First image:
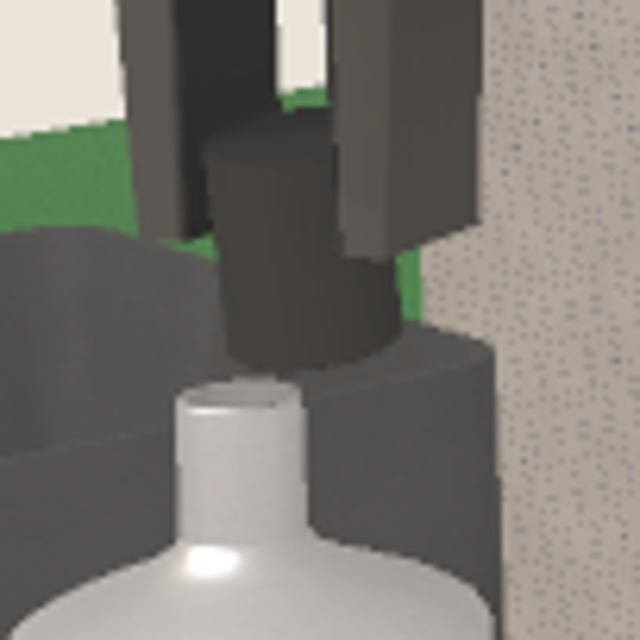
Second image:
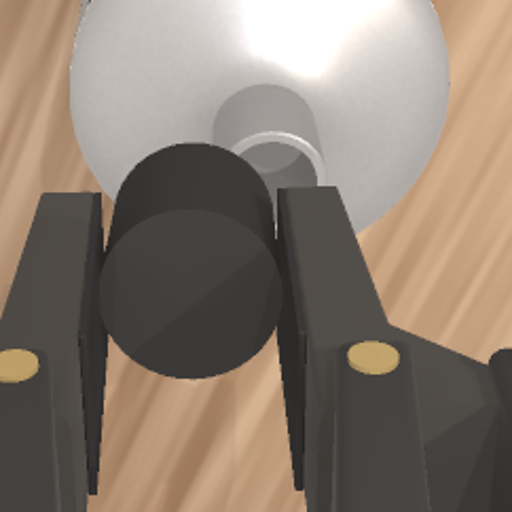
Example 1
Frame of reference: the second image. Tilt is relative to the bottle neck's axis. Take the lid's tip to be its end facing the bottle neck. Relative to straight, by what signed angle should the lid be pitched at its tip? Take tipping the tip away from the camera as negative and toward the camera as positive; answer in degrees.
+8.1°
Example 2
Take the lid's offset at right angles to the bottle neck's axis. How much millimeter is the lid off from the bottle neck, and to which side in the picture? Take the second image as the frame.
10.4 mm to the left
